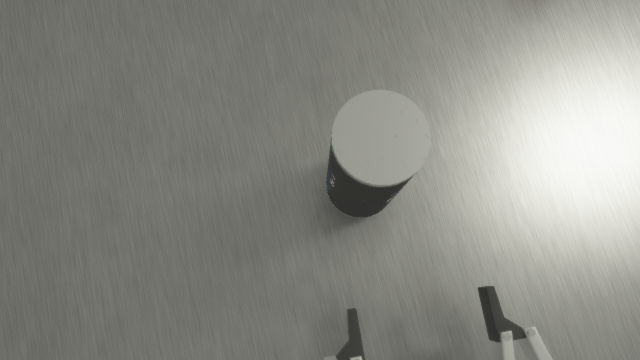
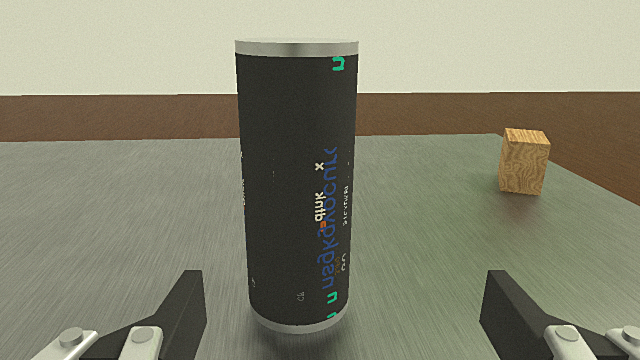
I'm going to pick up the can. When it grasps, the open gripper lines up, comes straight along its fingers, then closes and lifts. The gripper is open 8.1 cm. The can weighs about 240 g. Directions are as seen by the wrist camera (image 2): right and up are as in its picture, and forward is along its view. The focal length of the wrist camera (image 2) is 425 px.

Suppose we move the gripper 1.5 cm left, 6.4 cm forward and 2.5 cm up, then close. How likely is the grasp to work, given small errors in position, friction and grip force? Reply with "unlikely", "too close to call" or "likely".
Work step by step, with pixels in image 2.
Open fingertips: (210, 200) and (394, 200)
Their height above the table: 6.8 cm
Way in: clear.
The fingers overlap it by 0.7 cm from their tips.
They meet a corner or a slope.
That's too steep for friction to hold.
Answer: unlikely
